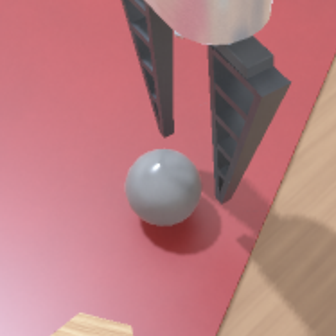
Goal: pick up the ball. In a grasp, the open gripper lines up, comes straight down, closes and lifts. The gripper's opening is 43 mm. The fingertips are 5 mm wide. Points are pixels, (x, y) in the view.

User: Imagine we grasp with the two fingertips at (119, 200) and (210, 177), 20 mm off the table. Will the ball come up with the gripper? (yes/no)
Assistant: yes
